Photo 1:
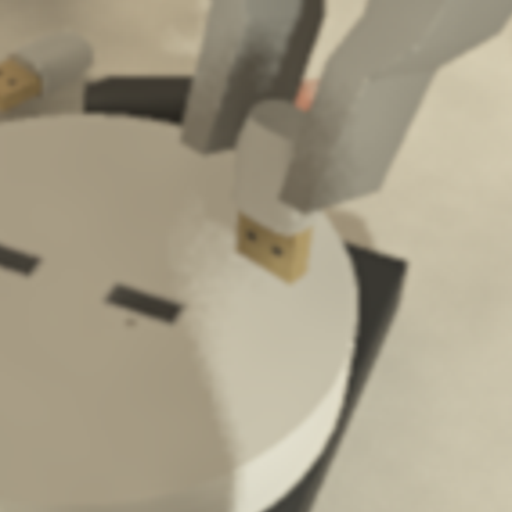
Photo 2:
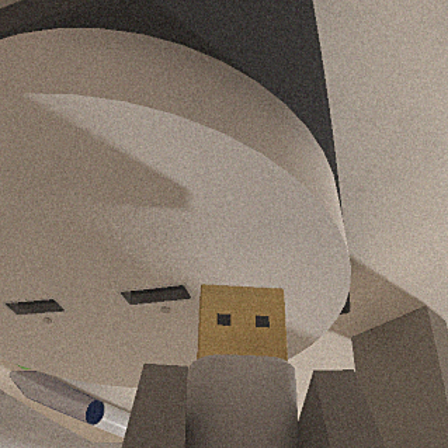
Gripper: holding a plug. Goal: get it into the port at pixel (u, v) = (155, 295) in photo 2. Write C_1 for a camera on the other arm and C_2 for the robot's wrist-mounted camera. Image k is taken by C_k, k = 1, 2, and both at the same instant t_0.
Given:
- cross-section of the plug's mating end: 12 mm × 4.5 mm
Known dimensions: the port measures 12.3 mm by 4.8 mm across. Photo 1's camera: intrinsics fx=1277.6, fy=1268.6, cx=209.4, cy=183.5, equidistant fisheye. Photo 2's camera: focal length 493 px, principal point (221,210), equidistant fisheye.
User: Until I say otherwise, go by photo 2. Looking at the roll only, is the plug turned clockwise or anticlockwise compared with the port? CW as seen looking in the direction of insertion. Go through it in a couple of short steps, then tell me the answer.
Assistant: Across its tip, its midline runs from (200,290) to (281,295)
Matched to the port, that would run from (201,297) to (281,288)
So it's rolled about 19° clockwise
Answer: Clockwise
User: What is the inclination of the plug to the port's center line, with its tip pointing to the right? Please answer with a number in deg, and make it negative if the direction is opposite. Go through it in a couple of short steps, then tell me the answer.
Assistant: Tip at (241,293)
20 mm back along its center line: (241,426)
If it were straight, that would be at (242,425)
The difference has a component of 0.9 px to the left
At about 7.84 px/mm, that's 0.9 / 7.84 = 0.1 mm
Its rear end leans asin(0.1 / 20) = 0° that way
Answer: 0
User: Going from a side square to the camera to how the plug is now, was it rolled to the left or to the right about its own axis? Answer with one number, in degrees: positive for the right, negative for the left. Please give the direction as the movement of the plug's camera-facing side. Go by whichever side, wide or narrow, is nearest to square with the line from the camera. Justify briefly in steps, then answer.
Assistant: Across its tip, its midline runs from (200,290) to (281,295)
Square to the camera, that would run from (200,293) to (282,292)
So it's rolled about 7° to the right
Answer: +7
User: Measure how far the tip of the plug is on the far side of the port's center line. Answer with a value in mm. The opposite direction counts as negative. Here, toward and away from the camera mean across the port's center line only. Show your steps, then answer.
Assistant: Photo 2: tip at (241,293), port at (155,295)
Photo 1: tip at (270,262), port at (144,303)
Let g be the gap along the axis, d the offset away from photo 2's camera, and s the offset to the right in photo 2
s ≈ 13.8 mm
In photo 2 it looks -1.5 mm out along the axis: 0.86 g + 0.5 d - 0.05 s = -1.5
In photo 1 it looks 7.2 mm out along the axis: 0.71 g - 0.53 d - 0.47 s = 7.2
Solving: g = 7.9 mm, d = -15.2 mm
Answer: -15.2
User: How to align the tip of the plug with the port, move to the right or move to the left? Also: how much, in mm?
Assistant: Left, 13.8 mm
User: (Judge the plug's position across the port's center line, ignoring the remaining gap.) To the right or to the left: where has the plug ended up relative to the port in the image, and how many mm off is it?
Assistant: To the right, 13.8 mm
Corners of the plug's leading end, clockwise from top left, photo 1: (234,252), (251,239), (308,273), (290,287)
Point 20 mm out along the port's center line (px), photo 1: (146,213)
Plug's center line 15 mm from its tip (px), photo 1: (277,192)
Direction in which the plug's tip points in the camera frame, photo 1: [-0.04, 0.77, 0.64]
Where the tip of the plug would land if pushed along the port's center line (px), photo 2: (240,249)
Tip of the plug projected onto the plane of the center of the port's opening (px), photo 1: (266,297)
